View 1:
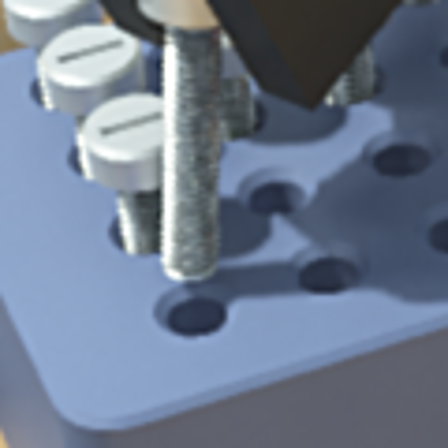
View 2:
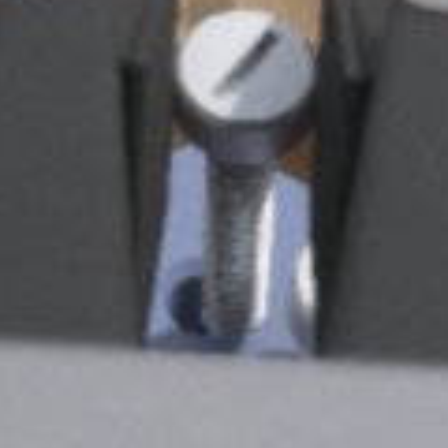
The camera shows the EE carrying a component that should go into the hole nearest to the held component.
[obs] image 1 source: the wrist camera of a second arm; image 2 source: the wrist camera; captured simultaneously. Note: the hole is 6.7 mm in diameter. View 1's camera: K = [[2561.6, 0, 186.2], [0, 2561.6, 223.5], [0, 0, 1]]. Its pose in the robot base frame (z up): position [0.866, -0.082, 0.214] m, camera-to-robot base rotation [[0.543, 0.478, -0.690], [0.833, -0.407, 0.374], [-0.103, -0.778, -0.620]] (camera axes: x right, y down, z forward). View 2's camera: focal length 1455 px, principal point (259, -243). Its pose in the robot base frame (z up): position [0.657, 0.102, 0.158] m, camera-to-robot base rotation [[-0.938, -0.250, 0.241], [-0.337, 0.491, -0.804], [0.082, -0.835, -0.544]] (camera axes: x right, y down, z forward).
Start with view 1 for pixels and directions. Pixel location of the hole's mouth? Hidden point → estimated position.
(195, 309)
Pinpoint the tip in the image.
(190, 266)
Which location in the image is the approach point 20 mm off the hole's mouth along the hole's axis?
(176, 159)
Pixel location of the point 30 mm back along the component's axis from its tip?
(194, 21)
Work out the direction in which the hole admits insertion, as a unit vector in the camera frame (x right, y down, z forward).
[0.10, 0.78, 0.62]
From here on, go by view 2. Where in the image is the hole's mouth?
(202, 296)
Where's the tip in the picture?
(232, 309)
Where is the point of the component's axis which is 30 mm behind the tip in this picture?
(243, 120)
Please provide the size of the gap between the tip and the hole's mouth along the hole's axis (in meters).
0.0025 m
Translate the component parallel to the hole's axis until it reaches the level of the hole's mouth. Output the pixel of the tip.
(230, 326)
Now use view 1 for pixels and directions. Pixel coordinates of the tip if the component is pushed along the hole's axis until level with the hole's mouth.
(192, 284)
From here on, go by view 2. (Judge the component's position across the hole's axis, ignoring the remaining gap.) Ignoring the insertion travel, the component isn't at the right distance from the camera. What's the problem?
It's too close to the camera.
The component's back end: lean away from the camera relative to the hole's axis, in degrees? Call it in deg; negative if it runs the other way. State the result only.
-8
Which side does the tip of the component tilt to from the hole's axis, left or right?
right
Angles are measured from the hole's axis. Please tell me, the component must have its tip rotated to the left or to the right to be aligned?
To the left.
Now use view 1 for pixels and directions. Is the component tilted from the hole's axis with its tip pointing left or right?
left
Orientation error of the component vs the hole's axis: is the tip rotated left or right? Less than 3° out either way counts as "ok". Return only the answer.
left
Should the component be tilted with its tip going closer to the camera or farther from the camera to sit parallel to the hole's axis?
farther
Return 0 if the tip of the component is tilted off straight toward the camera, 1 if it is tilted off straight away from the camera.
0
